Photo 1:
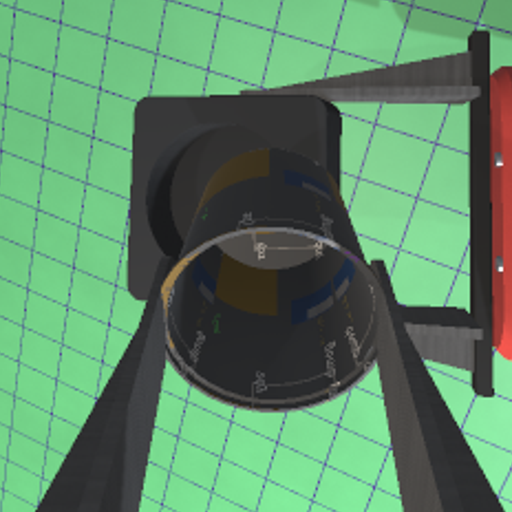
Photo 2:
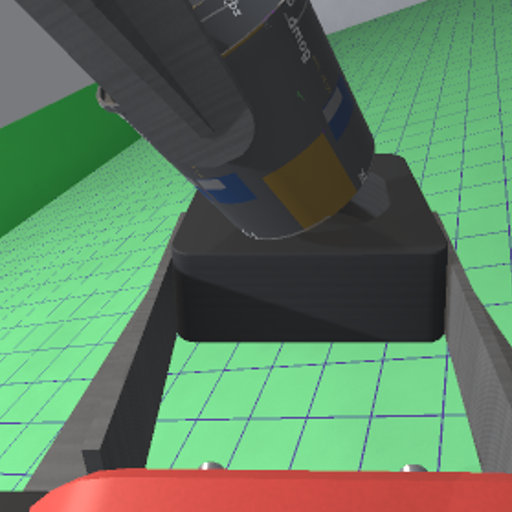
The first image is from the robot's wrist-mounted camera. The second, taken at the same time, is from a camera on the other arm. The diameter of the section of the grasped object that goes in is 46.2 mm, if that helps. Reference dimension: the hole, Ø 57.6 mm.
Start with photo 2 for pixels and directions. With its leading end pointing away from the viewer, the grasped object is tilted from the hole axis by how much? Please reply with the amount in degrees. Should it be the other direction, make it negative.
+17
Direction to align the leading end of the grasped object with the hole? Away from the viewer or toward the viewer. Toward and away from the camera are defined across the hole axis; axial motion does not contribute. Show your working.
Photo 2: leading end at [301, 173], hole at [306, 190]
Photo 1: leading end at [272, 211], hole at [216, 200]
Let g be the gap along the axis, d the offset away from photo 2's camera, and s the offset to the right in photo 2
s ≈ -1.7 mm
In photo 2 it looks 4.9 mm out along the axis: 0.91 g + 0.41 d = 4.9
In photo 1 it looks -17.4 mm out along the axis: 0.37 g + 0.92 d - 0.14 s = -17.4
Solving: g = 17.1 mm, d = -26.1 mm
Answer: Away
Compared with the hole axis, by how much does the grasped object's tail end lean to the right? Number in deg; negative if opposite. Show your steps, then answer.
Leading end at [301, 173]
20 mm back along its center line: [265, 122]
If it were straight, that would be at [300, 106]
The difference has a component of 34.4 px to the left
At about 3.64 px/mm, that's 34.4 / 3.64 = 9.5 mm
Its tail end leans asin(9.5 / 20) = 28° that way, so its leading end points to the right
Answer: -28
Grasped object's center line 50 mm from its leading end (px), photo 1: [271, 318]
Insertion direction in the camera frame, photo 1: [0.32, 0.10, 0.94]
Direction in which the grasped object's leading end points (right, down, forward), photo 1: [0.03, -0.38, 0.92]
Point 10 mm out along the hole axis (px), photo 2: [306, 162]
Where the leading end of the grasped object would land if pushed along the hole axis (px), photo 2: [302, 227]
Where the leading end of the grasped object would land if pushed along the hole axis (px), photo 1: [286, 208]
